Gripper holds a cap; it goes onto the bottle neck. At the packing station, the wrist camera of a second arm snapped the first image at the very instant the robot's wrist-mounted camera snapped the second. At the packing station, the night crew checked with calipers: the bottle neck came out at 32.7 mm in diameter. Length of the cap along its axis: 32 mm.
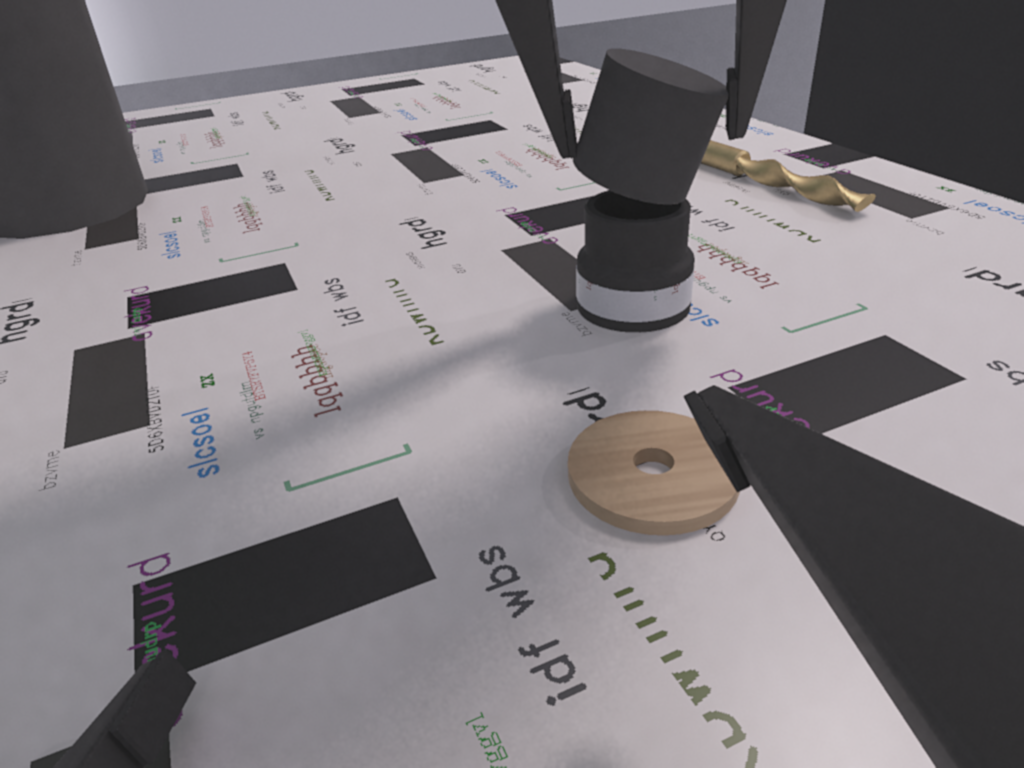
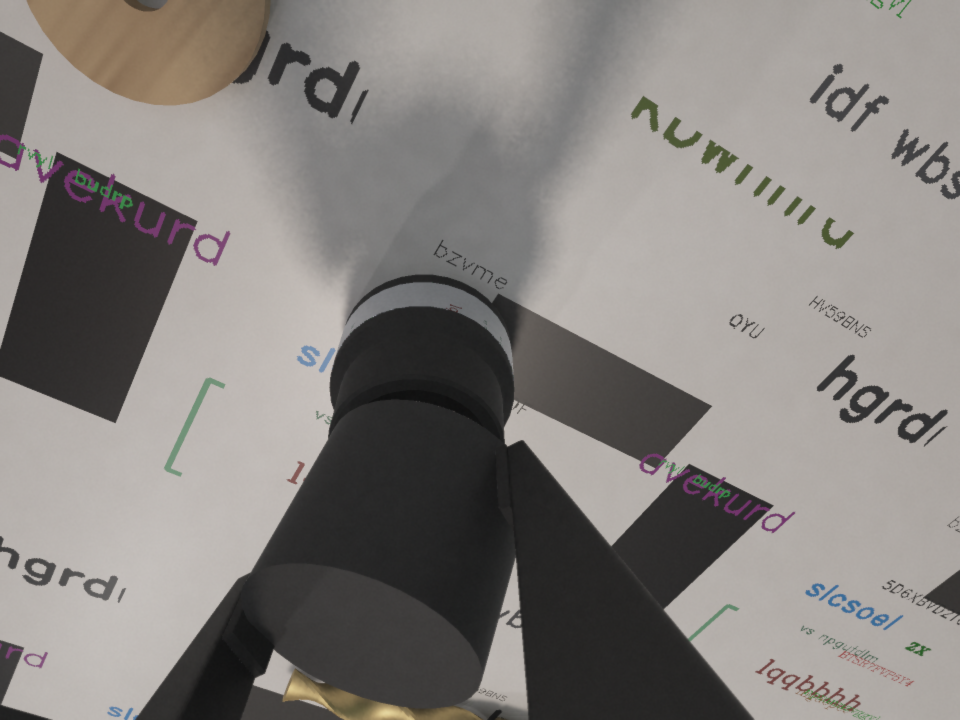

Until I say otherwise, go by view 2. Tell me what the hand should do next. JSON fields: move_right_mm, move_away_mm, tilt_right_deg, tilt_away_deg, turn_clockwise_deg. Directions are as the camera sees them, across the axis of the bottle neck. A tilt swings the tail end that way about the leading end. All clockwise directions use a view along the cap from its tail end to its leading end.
{"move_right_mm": -2.6, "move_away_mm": 0.9, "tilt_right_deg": 15, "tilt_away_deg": -11, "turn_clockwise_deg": 0}
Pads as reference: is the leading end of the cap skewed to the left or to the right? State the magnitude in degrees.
24° right
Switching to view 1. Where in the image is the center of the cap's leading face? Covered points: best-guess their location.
[629, 177]
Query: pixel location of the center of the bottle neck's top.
[637, 203]
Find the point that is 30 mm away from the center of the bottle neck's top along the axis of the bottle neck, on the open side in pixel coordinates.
[641, 103]
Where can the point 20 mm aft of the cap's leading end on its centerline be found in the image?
[653, 112]
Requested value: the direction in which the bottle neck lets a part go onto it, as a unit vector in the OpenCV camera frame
[0.06, 0.83, 0.56]
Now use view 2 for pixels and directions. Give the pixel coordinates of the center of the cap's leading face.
[428, 476]
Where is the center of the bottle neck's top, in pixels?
[416, 450]
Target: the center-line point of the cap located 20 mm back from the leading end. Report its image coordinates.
[388, 572]
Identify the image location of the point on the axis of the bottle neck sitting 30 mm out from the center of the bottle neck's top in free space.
[403, 576]
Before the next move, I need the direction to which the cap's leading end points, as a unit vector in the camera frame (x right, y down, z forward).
[0.26, -0.63, 0.73]
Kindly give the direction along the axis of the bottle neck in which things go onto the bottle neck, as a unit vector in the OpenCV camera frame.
[-0.01, -0.53, 0.85]
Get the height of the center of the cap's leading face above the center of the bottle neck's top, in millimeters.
8.0
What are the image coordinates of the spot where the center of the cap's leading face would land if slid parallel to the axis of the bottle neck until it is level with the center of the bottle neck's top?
[430, 447]
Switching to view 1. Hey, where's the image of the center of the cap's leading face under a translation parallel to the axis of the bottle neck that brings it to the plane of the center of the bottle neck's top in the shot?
[628, 202]
